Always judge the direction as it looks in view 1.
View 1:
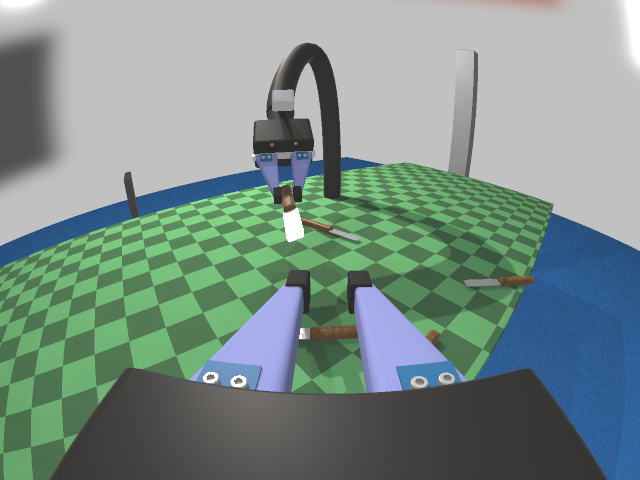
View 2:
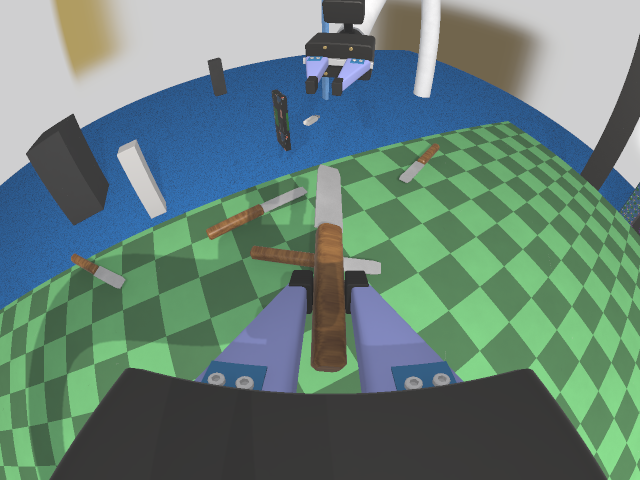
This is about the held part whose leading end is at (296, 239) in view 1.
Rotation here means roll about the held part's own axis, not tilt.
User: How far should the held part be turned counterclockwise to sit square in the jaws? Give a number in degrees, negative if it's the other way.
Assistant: -19
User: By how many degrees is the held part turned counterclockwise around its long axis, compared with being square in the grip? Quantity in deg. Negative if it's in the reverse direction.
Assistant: 19
